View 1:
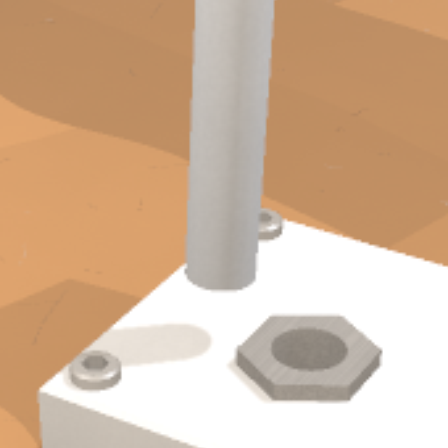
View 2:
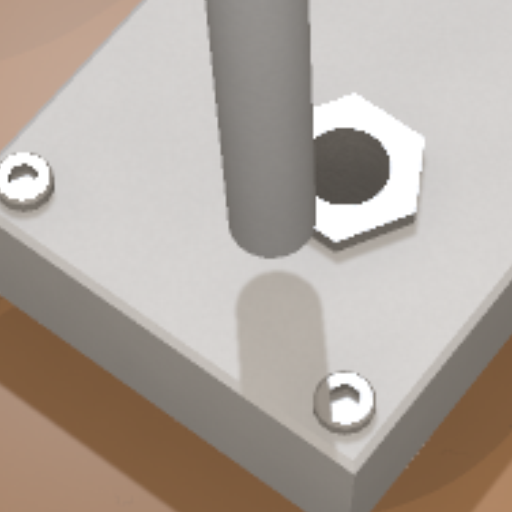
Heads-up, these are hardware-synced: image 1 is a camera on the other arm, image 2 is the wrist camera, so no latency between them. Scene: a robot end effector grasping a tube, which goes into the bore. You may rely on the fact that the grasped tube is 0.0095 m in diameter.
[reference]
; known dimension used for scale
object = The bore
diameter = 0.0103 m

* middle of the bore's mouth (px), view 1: (309, 349)
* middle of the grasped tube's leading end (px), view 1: (220, 274)
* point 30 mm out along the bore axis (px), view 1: (320, 143)
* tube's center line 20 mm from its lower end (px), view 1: (227, 134)
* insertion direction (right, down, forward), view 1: [-0.01, 0.78, 0.62]
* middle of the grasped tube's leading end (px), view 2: (272, 220)
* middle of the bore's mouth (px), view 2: (345, 166)
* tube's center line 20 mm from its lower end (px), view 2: (264, 115)
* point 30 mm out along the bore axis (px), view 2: (357, 13)
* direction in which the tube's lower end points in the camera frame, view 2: [0.07, 0.43, 0.90]
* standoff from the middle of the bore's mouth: 7.2 mm
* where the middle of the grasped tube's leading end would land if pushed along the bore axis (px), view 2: (271, 251)
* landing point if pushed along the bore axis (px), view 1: (219, 320)

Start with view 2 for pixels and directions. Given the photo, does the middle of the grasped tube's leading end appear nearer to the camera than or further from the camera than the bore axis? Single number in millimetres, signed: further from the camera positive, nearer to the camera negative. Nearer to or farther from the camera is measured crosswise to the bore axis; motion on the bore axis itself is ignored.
-11.3

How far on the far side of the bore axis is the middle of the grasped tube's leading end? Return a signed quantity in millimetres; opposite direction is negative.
-11.3

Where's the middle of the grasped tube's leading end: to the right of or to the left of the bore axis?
left

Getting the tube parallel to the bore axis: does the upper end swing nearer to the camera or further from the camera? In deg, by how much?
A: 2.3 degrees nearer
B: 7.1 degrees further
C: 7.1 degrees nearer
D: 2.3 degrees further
A

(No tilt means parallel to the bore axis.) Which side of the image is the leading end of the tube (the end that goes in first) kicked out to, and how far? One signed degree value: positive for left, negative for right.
-2.7°

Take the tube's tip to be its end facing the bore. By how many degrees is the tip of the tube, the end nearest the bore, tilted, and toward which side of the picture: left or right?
2.7° to the right

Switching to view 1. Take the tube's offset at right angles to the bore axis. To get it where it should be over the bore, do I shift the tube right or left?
right
